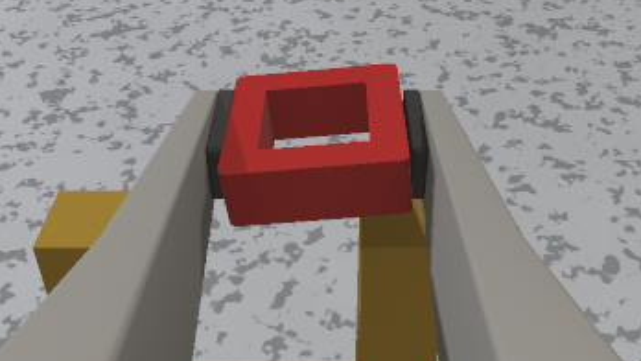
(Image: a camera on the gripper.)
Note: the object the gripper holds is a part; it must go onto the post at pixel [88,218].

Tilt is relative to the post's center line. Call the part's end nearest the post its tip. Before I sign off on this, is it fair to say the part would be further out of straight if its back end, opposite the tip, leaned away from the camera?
Yes
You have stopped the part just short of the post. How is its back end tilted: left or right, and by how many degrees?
Left, 5.5°
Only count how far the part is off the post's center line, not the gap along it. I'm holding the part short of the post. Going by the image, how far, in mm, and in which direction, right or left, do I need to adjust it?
34.5 mm, left
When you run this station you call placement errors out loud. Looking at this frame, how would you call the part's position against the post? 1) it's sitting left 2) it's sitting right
2
